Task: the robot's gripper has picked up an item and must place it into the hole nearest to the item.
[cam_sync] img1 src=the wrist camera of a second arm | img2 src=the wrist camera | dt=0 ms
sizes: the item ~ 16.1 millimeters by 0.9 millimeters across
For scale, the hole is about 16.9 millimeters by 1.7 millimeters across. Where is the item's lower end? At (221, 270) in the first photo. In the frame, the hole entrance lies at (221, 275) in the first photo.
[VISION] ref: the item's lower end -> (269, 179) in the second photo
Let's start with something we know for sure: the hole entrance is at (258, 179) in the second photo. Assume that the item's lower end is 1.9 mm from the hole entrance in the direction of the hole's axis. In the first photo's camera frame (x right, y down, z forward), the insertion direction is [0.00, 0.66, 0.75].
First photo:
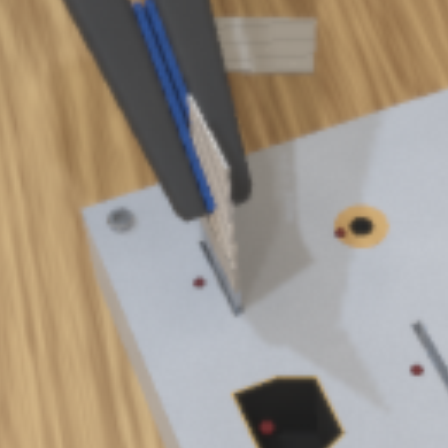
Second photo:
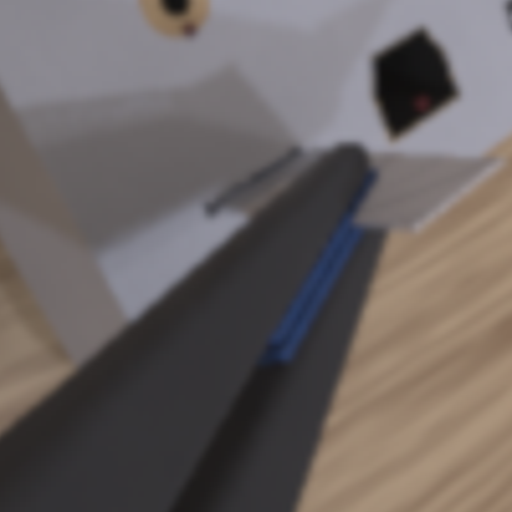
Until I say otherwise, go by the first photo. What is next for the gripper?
It's lined up and straight, so push it straight in.
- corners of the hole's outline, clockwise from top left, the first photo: (199, 240), (208, 237), (244, 311), (235, 315)
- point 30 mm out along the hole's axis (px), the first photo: (208, 158)
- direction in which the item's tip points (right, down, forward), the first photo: [0.00, 0.67, 0.74]
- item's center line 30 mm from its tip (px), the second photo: (433, 191)
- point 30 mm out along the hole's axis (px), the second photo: (420, 193)
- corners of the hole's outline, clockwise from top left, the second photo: (204, 207), (303, 144), (307, 154), (209, 218)
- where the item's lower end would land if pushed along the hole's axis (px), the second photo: (259, 179)
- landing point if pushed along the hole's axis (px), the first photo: (222, 276)
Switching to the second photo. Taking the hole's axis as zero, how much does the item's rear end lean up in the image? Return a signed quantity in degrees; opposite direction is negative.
0
